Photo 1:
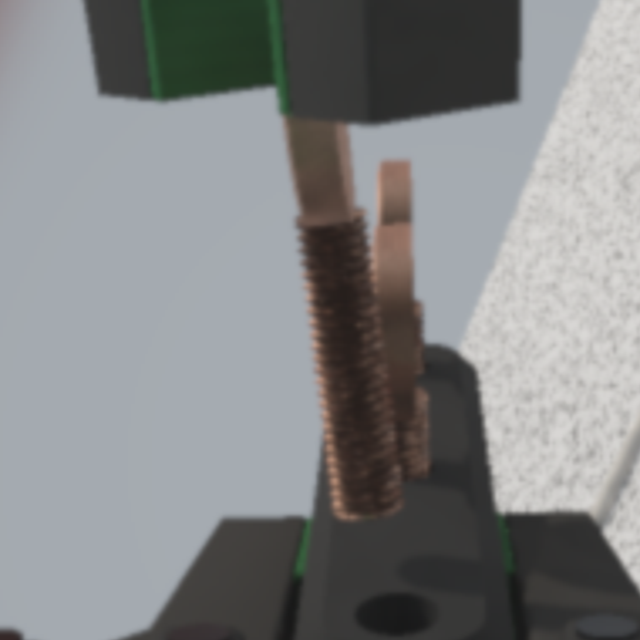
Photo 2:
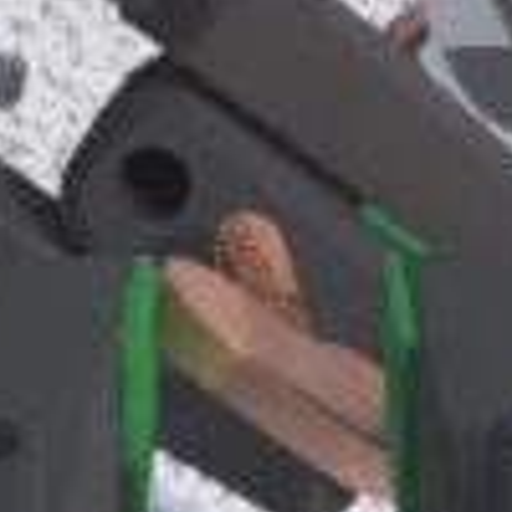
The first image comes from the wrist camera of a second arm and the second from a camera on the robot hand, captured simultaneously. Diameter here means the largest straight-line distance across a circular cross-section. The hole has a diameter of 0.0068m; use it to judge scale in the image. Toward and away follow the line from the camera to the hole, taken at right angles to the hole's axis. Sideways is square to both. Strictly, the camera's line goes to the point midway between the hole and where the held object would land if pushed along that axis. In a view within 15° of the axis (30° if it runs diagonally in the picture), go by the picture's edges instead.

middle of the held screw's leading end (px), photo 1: [369, 509]
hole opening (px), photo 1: [397, 613]
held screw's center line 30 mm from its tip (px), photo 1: [320, 140]
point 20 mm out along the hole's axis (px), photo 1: [391, 374]
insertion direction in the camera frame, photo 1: [0.01, 0.91, 0.41]
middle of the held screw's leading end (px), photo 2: [246, 246]
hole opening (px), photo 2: [151, 184]
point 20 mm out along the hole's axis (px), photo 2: [119, 251]
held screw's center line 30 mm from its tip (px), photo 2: [278, 366]
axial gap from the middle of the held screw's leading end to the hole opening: 4.7 mm
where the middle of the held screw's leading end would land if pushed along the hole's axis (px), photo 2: [250, 230]
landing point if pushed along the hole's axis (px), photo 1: [371, 560]
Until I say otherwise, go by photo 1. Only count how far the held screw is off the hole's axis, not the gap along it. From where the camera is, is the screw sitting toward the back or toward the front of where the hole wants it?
back
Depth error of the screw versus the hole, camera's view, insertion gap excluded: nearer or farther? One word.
farther
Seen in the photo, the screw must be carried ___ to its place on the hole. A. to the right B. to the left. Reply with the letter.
A
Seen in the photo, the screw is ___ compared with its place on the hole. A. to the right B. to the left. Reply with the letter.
B
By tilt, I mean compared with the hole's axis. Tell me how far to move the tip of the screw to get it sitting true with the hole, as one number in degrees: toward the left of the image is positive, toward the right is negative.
5°
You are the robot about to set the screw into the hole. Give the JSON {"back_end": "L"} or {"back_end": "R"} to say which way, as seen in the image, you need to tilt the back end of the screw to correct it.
{"back_end": "R"}
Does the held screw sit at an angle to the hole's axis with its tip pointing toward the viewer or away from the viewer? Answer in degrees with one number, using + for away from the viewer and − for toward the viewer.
-7
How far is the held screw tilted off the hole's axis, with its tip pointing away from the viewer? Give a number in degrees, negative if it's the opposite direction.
-7
